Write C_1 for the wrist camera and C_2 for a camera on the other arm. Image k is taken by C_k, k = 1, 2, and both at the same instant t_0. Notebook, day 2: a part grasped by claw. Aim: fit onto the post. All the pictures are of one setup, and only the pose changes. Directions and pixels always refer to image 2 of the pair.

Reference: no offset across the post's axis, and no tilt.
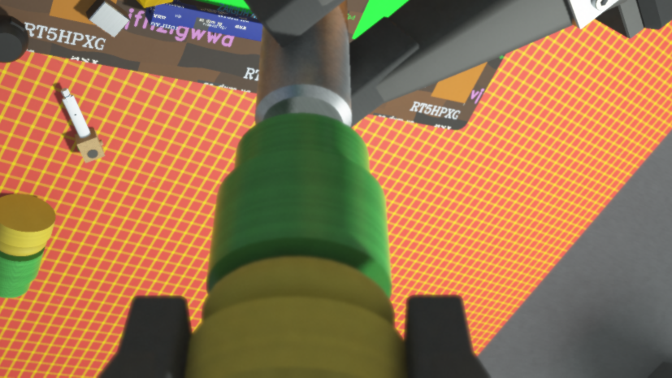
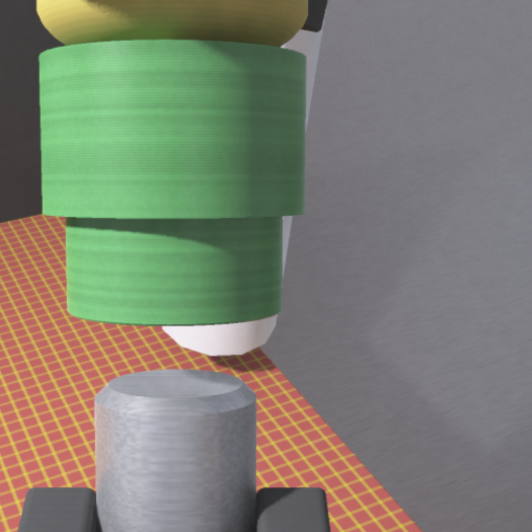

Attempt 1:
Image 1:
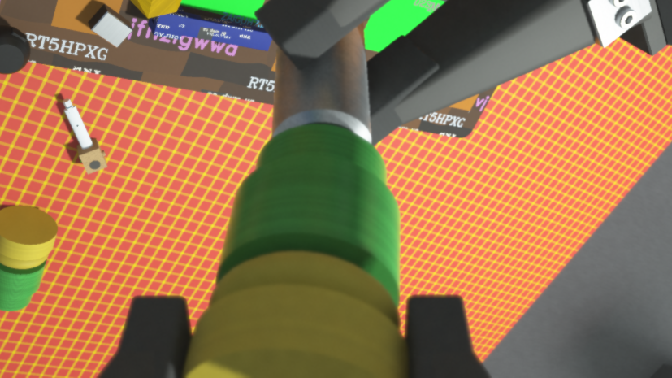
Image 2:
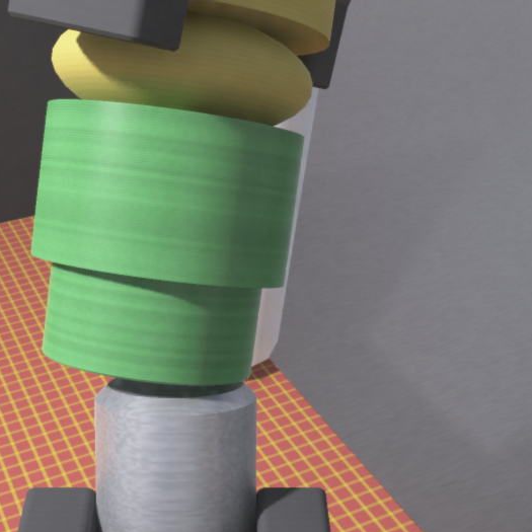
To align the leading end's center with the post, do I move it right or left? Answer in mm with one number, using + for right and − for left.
4
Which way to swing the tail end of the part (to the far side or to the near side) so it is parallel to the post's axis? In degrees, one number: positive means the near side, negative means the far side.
1
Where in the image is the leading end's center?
[147, 362]
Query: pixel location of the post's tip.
[175, 382]
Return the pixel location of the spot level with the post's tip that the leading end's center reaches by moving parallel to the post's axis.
[147, 379]
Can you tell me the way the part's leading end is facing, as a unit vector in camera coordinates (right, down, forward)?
[-0.13, 0.99, 0.09]
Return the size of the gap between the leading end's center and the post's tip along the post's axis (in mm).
3
